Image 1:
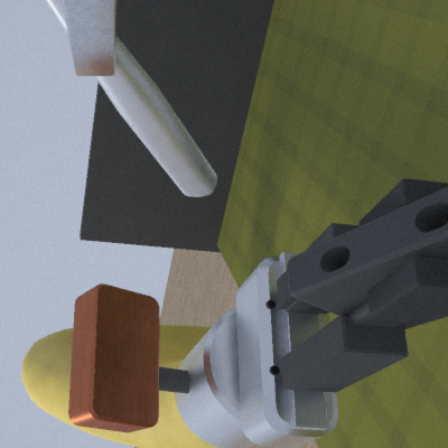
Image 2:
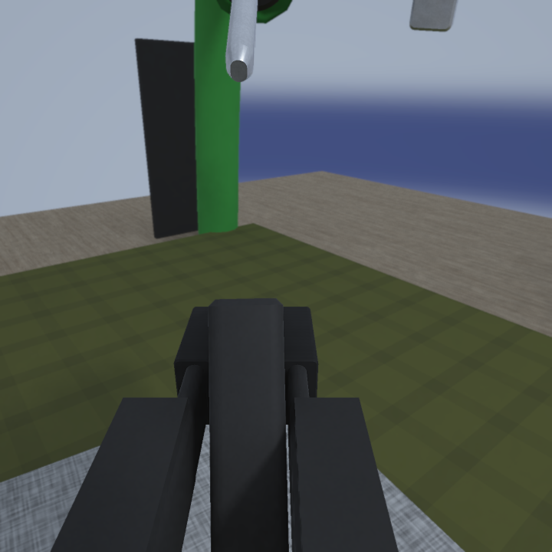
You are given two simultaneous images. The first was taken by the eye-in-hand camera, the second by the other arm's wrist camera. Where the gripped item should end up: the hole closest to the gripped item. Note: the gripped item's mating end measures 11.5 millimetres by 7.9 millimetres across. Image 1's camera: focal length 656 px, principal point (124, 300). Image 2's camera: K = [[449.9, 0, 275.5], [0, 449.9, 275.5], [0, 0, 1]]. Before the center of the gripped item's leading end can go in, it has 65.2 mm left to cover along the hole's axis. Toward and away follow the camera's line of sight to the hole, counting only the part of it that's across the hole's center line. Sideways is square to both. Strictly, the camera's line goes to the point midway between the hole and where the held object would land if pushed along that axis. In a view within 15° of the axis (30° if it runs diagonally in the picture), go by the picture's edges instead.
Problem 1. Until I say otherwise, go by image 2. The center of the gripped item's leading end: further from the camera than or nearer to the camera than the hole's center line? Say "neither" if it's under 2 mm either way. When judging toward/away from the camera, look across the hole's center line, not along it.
neither

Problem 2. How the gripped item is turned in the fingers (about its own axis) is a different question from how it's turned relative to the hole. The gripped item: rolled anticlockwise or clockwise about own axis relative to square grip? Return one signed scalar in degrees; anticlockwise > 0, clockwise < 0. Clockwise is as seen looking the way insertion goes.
0
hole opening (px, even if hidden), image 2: (249, 300)
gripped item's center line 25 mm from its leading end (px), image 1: (172, 146)
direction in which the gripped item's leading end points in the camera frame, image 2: [-0.01, 0.86, -0.51]

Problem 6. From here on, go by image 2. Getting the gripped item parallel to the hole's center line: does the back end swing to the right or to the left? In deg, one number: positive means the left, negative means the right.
4

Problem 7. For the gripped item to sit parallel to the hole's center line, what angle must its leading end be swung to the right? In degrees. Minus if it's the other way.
4
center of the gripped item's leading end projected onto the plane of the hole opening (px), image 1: (335, 253)

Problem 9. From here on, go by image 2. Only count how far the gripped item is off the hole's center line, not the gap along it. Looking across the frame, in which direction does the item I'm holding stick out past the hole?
To the left.

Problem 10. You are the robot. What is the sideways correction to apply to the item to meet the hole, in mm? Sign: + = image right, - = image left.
+1.9 mm
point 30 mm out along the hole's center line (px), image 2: (247, 192)

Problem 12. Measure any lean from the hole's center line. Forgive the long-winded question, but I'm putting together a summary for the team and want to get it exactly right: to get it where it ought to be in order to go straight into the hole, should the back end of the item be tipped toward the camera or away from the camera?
Toward
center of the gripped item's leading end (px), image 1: (203, 189)
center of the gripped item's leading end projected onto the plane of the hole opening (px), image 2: (242, 301)
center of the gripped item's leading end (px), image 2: (238, 71)
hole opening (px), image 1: (334, 258)
